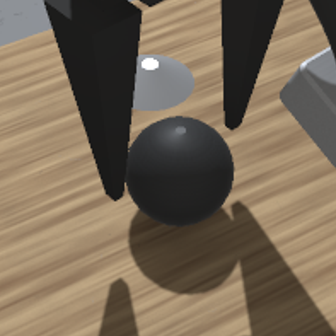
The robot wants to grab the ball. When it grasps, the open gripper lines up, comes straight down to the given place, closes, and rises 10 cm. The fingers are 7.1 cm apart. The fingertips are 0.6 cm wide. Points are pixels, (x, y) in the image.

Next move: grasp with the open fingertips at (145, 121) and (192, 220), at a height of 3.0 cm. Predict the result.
It's held firmly, and lifts cleanly.
